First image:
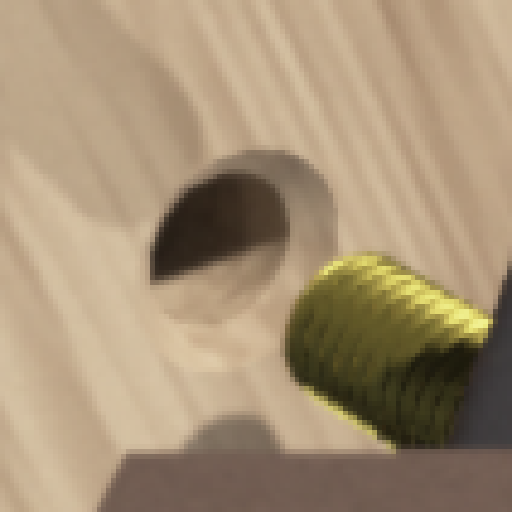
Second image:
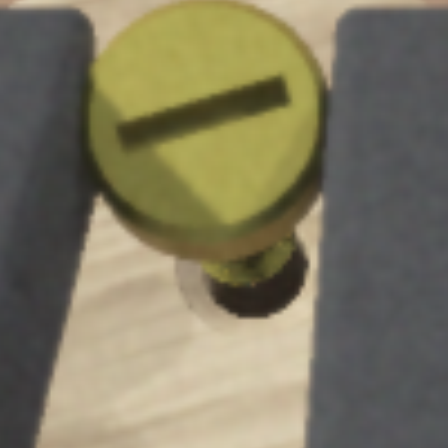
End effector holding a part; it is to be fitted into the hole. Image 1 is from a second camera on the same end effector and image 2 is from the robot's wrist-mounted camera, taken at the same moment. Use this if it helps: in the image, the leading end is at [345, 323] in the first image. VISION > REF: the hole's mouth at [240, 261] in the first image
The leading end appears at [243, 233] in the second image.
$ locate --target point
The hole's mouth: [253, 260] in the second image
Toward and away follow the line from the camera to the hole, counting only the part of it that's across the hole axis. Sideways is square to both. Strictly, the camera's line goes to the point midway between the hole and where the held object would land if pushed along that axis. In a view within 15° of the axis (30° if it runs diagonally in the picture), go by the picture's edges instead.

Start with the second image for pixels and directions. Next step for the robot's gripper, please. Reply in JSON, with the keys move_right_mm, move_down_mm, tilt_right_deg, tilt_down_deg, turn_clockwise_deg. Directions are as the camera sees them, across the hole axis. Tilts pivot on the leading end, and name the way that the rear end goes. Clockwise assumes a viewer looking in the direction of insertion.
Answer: {"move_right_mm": 0.0, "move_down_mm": 0.0, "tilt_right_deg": 0, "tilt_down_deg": 0, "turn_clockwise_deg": 0}
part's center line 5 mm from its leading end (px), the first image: [424, 371]
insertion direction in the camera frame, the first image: [-0.72, -0.25, 0.65]
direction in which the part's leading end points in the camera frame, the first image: [-0.71, -0.26, 0.65]
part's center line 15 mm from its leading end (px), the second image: [222, 168]
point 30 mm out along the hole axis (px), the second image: [205, 122]
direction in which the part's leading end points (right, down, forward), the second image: [-0.01, 0.36, 0.93]
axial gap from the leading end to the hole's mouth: 7.0 mm
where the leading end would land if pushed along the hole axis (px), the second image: [253, 260]
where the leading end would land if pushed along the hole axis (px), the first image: [240, 261]
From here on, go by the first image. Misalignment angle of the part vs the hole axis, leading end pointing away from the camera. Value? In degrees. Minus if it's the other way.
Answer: 0
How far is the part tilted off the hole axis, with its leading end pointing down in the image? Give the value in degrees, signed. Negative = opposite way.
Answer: 0
